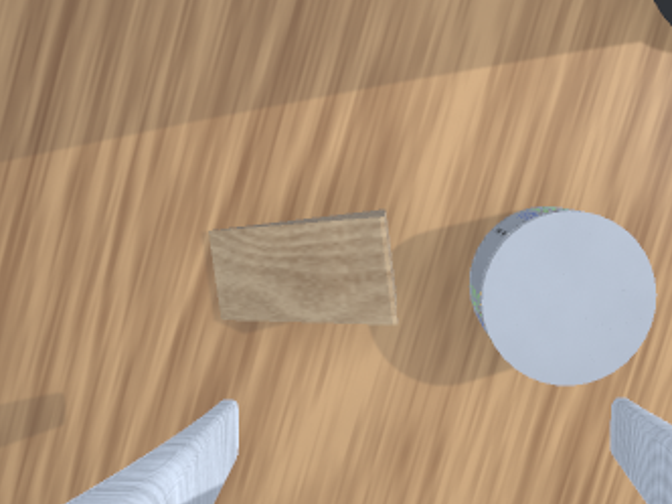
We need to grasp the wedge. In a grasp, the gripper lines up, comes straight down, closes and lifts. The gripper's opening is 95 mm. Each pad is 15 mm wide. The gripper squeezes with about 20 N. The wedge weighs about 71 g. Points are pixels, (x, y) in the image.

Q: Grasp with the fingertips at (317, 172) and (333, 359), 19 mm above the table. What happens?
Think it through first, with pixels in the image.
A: Way in: clear.
The fingers overlap it by 18 mm from their tips.
Width at the pads: 48 mm
Once gripped, the pads press on it head-on.
Weight: about 71 g
Center of mass: (325, 266), 1 mm horizontally from the middle of where it's gripped
The pads can hold that.
Answer: It's held firmly, and lifts cleanly.
